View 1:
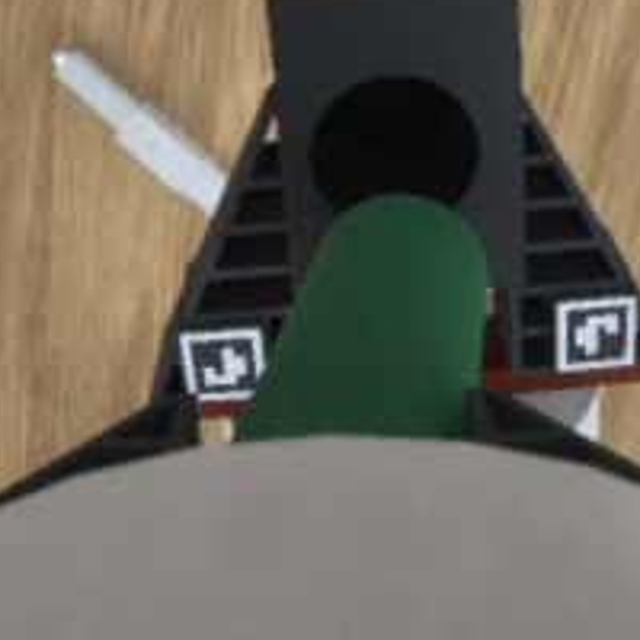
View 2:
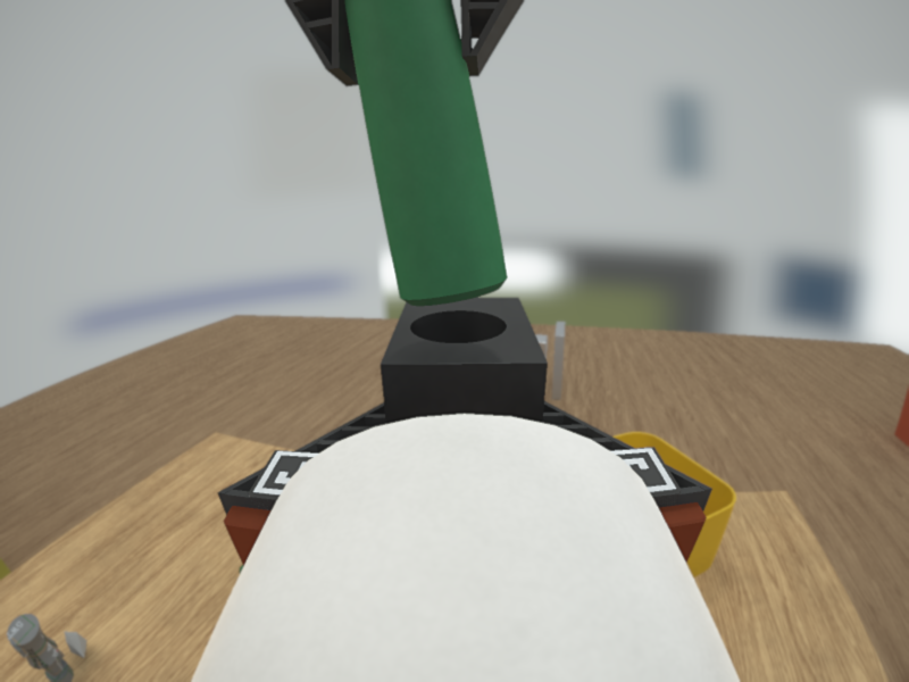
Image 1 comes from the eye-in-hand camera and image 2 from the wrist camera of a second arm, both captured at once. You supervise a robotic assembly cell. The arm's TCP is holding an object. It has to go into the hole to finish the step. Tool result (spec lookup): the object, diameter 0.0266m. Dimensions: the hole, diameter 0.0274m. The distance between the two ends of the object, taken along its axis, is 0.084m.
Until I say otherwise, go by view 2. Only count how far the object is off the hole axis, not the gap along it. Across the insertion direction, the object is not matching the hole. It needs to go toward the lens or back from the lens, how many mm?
Back from the lens, 13.9 mm.
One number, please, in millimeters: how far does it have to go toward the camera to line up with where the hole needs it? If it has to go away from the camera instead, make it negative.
-13.9 mm
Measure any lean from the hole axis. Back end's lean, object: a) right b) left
b
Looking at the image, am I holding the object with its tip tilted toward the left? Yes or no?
No
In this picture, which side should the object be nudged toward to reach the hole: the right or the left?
It should be nudged toward the right.
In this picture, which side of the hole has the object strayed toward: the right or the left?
It has strayed toward the left.
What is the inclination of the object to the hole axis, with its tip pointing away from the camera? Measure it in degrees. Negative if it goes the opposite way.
-7
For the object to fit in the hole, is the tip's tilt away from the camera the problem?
No
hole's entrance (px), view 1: (394, 155)
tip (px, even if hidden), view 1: (403, 271)
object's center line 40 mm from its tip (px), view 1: (369, 391)
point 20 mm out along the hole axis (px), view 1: (404, 209)
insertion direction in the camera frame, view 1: [0.04, -0.44, 0.90]
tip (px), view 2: (455, 294)
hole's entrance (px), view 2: (458, 325)
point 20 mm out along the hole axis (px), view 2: (457, 255)
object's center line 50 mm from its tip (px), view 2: (416, 95)
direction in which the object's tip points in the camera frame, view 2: [0.18, 0.95, 0.25]
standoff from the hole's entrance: 13.0 mm
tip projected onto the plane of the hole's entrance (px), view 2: (456, 343)
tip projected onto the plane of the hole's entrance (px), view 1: (397, 233)
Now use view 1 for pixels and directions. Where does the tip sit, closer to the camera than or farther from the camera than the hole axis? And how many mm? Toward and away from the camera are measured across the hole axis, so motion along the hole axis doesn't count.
farther, 13.8 mm
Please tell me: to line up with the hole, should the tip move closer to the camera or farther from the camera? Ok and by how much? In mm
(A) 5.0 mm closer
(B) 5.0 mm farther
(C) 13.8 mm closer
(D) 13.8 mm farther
C
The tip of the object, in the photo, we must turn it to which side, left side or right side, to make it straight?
left
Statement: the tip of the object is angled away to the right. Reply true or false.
true
